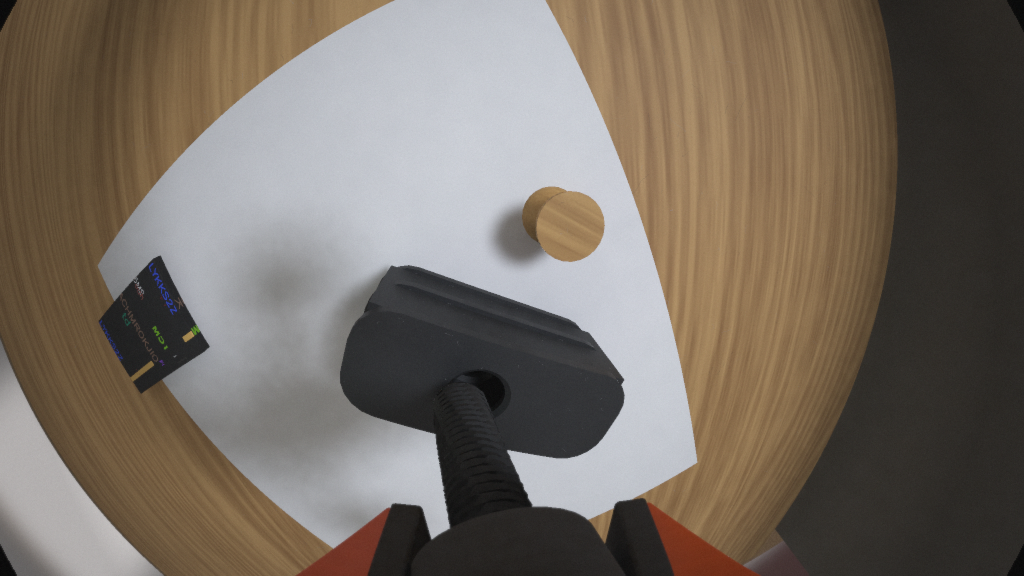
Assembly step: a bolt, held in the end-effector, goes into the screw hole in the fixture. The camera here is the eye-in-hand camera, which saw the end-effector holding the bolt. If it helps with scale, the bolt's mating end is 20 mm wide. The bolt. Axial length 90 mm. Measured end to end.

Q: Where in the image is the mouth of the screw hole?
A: (477, 397)
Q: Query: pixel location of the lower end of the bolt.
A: (459, 405)
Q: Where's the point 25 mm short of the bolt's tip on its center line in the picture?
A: (469, 445)
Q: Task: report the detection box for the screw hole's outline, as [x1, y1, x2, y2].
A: [449, 374, 505, 418]
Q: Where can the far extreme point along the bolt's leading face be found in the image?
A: (461, 426)
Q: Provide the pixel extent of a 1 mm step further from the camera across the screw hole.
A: 2.2
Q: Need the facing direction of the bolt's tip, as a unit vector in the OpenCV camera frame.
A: [-0.25, -0.18, 0.95]
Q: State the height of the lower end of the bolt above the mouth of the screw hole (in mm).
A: 3.3 mm
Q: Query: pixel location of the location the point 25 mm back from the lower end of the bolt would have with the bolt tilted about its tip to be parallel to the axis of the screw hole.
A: (461, 454)
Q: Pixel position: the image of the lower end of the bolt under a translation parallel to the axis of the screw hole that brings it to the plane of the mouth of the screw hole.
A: (459, 399)
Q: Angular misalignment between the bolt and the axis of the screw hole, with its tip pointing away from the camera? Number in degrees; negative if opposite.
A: 8
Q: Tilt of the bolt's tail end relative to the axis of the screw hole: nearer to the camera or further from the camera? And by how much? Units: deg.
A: nearer, 8°
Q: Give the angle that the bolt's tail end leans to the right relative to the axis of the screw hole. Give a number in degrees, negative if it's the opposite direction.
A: 6
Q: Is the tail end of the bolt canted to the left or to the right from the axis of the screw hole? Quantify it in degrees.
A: right, 6°
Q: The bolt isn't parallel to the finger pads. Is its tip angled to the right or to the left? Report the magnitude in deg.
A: left, 15°
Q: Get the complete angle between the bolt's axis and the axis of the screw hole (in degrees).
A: 10°
